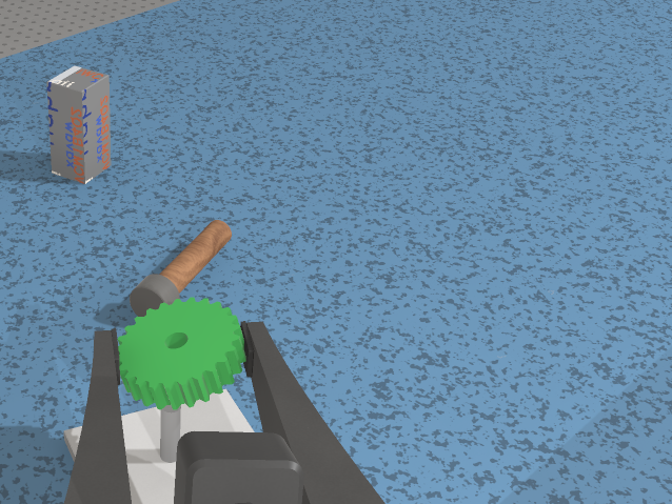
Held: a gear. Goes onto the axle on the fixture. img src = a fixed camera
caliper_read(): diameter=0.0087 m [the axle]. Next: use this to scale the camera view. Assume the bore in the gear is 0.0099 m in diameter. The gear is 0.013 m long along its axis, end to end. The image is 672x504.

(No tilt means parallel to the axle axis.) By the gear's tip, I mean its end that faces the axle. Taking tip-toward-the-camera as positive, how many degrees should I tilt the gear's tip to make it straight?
3 degrees
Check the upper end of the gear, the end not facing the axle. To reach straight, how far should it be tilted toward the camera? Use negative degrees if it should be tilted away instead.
-3°
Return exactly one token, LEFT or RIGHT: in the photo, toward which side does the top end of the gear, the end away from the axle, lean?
LEFT
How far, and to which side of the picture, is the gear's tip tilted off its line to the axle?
16° to the right
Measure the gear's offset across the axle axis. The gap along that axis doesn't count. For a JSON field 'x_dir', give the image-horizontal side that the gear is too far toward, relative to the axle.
right
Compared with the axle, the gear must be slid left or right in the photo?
Left
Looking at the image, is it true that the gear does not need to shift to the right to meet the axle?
Yes
